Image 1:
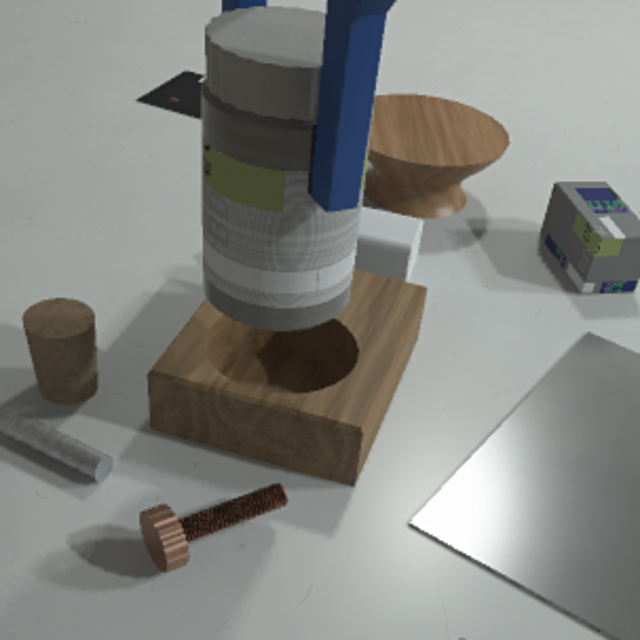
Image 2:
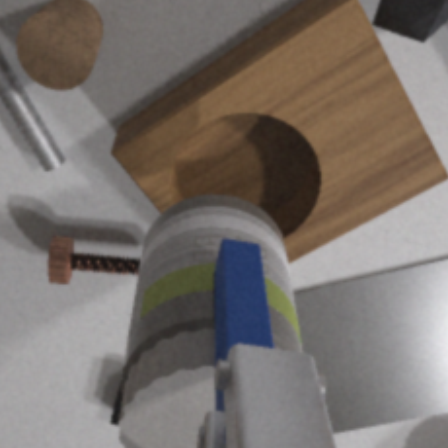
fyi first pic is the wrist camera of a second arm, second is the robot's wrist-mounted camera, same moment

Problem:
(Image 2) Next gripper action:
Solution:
Move the gripped object 11 mm to the right and 9 mm toward the viewer. Then slide it straight in.
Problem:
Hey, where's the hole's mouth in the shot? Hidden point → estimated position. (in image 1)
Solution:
(282, 345)
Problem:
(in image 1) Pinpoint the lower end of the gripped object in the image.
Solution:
(276, 292)
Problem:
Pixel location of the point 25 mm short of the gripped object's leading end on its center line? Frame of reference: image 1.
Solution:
(281, 216)
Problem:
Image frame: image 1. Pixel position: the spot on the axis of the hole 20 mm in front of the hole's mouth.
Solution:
(285, 294)
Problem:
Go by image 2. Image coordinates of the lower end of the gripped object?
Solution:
(214, 254)
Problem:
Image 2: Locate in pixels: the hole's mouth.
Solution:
(245, 185)
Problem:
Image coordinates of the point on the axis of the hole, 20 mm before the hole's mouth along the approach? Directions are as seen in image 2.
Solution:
(247, 214)
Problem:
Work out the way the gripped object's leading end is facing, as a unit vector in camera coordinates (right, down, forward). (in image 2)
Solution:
[0.00, -0.58, 0.82]
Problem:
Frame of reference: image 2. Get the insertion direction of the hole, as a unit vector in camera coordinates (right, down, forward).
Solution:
[0.00, -0.58, 0.82]
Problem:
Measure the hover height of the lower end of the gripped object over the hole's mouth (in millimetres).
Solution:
29
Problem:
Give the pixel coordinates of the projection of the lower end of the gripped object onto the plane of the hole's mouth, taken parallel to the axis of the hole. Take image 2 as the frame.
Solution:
(214, 208)
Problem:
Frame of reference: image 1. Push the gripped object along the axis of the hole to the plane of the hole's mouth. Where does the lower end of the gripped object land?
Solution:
(272, 369)
